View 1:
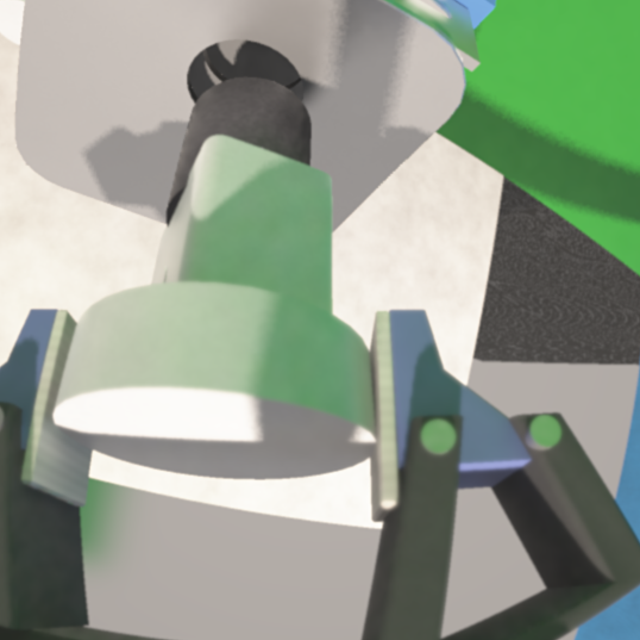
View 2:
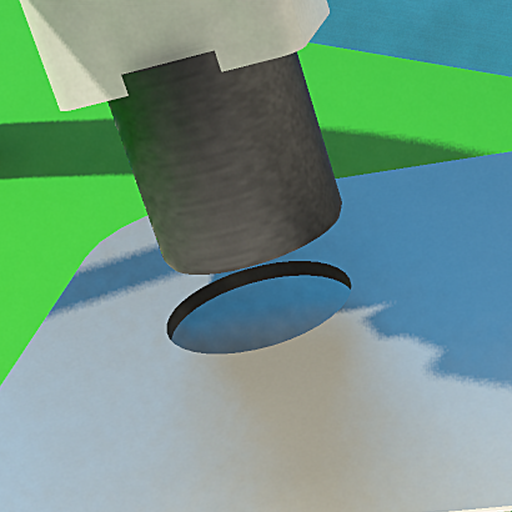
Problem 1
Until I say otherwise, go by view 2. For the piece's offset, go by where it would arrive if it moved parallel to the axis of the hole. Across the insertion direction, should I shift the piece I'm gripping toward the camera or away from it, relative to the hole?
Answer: I should shift it toward the camera.
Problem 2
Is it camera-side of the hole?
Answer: No.
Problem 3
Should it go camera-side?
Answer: Yes.
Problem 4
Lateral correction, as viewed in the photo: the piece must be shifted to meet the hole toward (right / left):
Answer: Left
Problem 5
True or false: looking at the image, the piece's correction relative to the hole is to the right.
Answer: False
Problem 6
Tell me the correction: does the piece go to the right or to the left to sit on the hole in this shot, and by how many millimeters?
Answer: To the left, 2.3 millimeters
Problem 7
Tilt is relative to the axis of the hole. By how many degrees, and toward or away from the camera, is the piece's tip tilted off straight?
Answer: 5 degrees, toward the camera.
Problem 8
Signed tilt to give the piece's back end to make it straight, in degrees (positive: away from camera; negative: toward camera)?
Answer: -5°
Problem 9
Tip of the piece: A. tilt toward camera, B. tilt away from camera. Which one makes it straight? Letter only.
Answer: B
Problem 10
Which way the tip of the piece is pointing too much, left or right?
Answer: It points too much to the right.
